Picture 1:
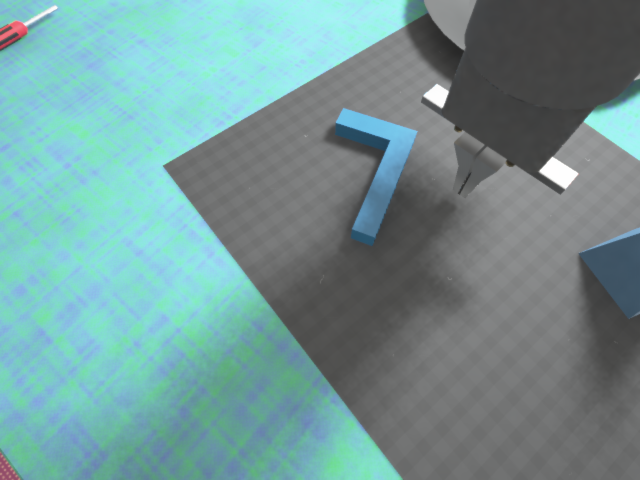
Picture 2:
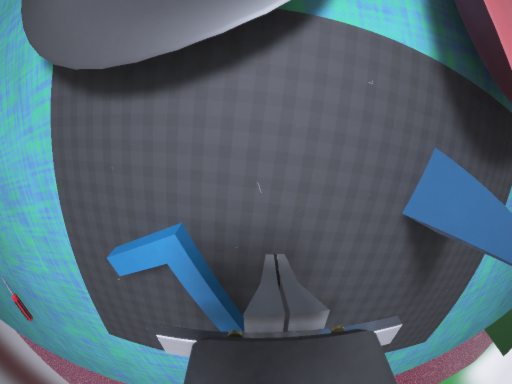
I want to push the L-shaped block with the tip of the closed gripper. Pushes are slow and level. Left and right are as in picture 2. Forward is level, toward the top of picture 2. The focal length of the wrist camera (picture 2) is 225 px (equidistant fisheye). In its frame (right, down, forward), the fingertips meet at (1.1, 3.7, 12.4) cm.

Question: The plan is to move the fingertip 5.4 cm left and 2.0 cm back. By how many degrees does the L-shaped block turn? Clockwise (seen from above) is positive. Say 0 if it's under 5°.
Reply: 0
